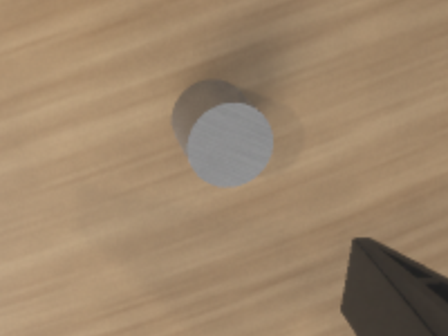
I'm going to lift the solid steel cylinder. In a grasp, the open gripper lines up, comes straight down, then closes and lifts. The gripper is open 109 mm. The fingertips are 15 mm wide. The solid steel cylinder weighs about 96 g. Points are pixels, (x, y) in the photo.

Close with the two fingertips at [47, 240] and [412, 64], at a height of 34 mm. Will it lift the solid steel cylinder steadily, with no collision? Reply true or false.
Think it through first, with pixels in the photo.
Way in: clear.
Between the pads: nothing. They close 8 mm short of it.
Answer: false
